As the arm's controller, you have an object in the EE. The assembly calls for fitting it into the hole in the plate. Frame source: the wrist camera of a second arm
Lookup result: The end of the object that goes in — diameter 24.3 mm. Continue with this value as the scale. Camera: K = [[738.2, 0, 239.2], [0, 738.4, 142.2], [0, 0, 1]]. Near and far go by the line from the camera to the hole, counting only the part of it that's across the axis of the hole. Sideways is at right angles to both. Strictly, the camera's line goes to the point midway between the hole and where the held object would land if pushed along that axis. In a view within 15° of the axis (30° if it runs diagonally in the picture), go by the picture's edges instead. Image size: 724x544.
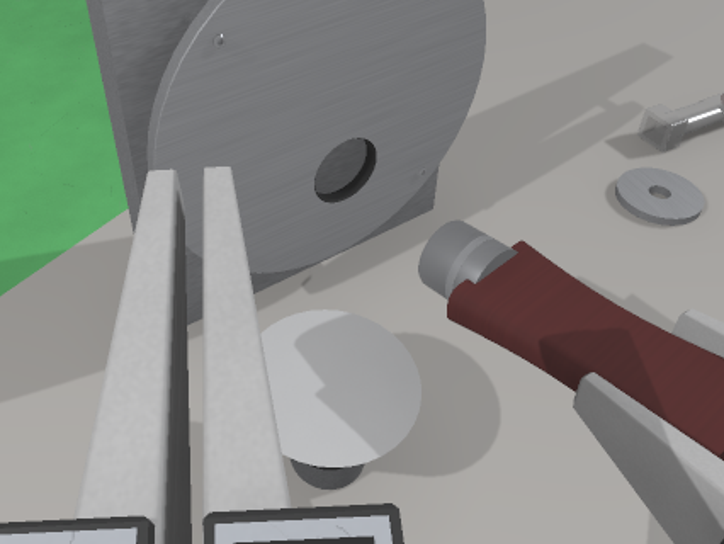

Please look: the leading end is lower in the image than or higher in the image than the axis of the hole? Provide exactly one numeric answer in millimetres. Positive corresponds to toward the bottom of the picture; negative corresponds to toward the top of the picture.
-1.4
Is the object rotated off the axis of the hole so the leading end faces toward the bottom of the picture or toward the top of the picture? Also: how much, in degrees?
9° down
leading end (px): x=442, y=252
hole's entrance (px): x=345, y=171
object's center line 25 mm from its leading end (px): x=507, y=291
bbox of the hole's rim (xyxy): [316, 139, 375, 201]
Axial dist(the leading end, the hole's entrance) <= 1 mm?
no
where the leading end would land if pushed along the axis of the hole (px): x=345, y=165
